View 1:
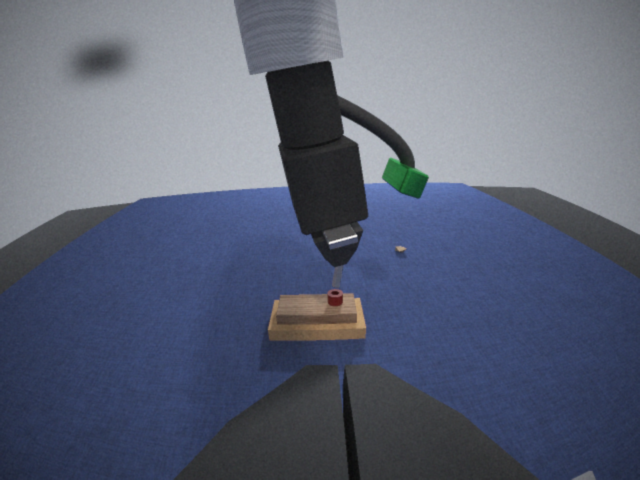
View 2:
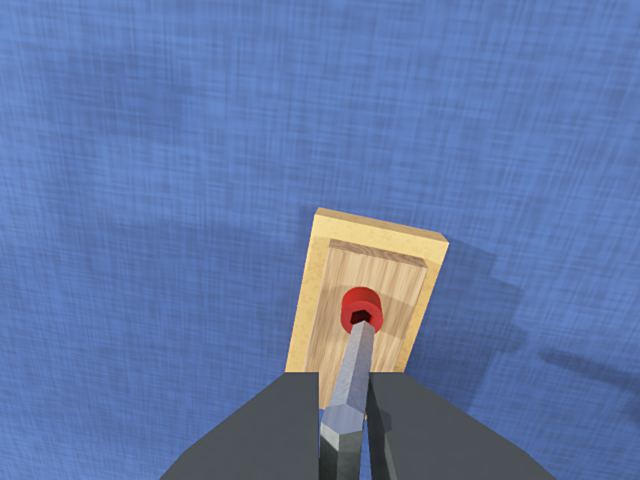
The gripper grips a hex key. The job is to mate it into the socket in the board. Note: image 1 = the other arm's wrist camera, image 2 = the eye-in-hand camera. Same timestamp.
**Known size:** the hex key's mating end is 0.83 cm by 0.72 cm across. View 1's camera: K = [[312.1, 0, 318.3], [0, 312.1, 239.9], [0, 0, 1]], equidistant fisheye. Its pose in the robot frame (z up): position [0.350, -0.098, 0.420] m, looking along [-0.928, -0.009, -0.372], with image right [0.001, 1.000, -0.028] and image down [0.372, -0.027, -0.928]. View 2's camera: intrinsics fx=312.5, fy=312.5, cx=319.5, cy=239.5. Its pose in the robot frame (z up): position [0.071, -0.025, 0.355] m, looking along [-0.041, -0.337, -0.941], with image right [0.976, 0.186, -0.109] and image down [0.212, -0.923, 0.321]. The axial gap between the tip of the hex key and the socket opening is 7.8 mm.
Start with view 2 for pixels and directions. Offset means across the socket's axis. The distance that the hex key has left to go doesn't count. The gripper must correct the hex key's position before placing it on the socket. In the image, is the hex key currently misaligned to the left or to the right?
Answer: To the right

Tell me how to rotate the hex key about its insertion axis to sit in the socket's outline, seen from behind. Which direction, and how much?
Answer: Clockwise, 10 degrees

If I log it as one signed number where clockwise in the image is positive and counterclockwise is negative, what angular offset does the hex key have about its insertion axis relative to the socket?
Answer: -10°

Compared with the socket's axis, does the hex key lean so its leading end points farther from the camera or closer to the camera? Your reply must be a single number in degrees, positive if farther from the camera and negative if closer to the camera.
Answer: 12

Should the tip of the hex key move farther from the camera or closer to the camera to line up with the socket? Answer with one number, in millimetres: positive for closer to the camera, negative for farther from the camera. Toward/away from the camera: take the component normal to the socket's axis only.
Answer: -0.4

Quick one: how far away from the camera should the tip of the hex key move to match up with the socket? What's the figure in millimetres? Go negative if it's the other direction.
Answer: 0.4
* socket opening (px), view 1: [335, 293]
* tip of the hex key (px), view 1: [335, 286]
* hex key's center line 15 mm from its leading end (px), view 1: [338, 272]
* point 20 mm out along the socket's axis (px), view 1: [335, 275]
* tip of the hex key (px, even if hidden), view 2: [363, 332]
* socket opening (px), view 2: [361, 319]
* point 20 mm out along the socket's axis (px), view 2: [362, 357]
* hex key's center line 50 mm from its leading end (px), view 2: [340, 446]
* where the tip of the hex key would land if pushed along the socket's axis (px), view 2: [363, 318]
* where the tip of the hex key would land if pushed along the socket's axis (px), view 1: [335, 293]
